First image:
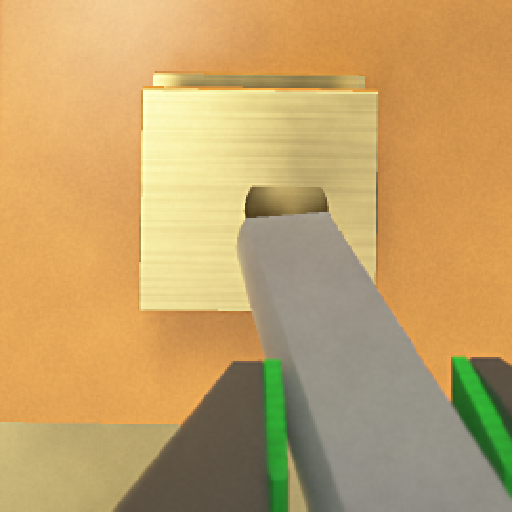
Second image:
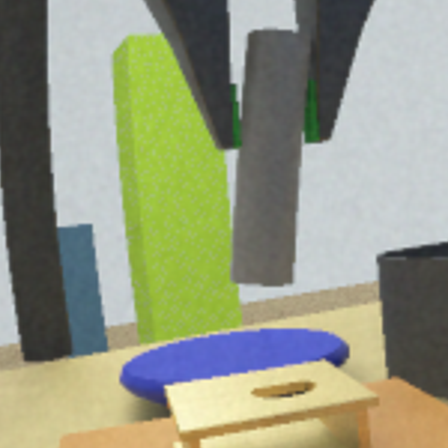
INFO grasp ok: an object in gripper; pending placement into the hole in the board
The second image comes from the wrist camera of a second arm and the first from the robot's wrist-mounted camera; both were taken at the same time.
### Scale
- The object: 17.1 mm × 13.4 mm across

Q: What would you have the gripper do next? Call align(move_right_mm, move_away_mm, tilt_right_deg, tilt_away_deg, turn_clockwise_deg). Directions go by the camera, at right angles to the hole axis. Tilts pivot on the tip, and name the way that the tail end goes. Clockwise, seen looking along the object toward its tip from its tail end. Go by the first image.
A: align(0.6, 5.7, -8, -3, 2)
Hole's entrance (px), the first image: x=286, y=211
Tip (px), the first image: x=287, y=244
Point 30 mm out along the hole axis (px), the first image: x=296, y=283
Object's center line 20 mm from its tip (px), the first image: x=317, y=312
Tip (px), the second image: x=261, y=282
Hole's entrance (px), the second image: x=283, y=388
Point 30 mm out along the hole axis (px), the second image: x=270, y=276
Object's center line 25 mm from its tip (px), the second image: x=267, y=187
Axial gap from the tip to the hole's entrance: 28 mm
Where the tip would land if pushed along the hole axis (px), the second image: x=273, y=385
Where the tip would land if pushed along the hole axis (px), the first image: x=279, y=184

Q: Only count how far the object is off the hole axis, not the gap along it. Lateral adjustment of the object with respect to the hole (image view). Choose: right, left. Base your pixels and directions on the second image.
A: Right

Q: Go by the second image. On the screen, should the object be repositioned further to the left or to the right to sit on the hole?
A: It should be repositioned further to the right.
